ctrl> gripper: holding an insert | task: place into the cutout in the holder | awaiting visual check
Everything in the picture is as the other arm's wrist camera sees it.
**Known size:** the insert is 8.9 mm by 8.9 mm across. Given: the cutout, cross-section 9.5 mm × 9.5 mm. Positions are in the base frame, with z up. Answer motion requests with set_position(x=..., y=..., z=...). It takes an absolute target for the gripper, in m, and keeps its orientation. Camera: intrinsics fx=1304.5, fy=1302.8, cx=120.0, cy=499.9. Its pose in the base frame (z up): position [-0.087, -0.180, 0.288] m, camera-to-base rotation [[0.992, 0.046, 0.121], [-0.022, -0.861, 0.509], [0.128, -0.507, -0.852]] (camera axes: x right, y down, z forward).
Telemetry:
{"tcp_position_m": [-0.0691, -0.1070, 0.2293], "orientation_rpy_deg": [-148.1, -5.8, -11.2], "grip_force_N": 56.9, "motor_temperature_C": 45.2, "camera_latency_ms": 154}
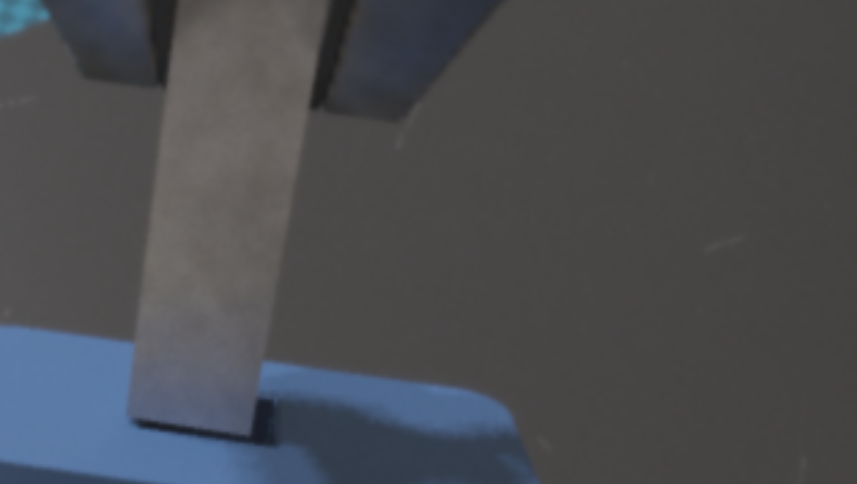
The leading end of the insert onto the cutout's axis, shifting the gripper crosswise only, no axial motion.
set_position(x=-0.0675, y=-0.1069, z=0.2292)
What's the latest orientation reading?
[-148.1, -5.8, -11.2]
